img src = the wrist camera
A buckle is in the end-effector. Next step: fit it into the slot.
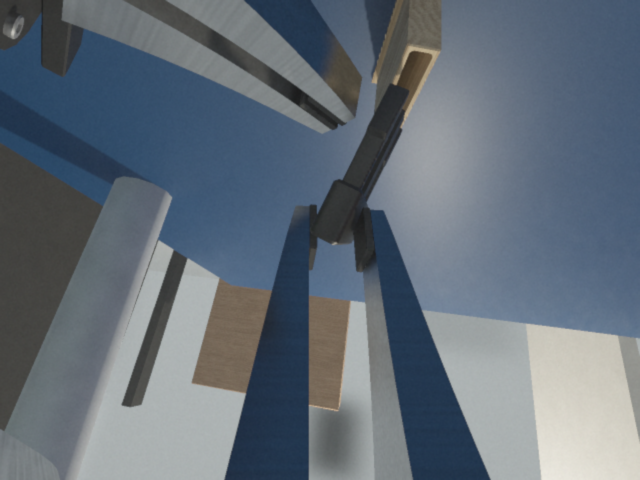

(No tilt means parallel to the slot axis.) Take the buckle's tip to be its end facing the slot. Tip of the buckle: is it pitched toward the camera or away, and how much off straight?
Toward, 20.2°

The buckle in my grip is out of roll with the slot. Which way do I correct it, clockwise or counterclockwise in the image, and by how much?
Clockwise, by 10.5°.

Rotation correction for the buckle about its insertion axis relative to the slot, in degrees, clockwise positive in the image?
+10.5

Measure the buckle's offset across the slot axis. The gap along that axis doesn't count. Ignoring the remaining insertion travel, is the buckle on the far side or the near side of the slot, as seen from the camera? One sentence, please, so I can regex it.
It is on the near side.

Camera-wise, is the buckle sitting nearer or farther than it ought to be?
nearer

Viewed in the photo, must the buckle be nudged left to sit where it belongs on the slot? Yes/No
No

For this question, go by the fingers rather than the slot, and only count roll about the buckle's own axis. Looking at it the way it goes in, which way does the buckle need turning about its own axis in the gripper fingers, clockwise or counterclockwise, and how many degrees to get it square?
18.5° clockwise

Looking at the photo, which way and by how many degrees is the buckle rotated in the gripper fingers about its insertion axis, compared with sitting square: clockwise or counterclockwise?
counterclockwise, 18.5°

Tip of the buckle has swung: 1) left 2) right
2

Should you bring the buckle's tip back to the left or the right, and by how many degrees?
The left, 22.8°
